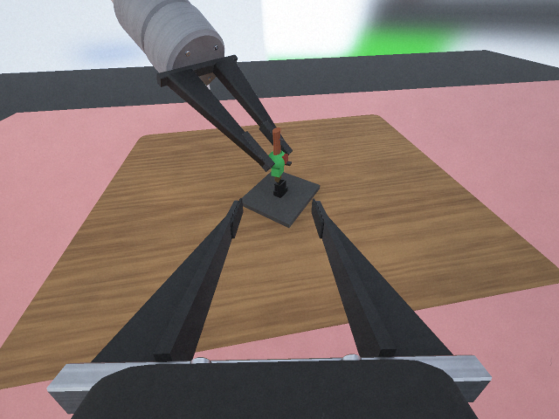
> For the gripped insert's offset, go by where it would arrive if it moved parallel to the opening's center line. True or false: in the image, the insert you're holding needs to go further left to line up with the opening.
False

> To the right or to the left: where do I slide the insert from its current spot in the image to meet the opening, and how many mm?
To the right, 3 mm

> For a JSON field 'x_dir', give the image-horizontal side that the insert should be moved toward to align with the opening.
right
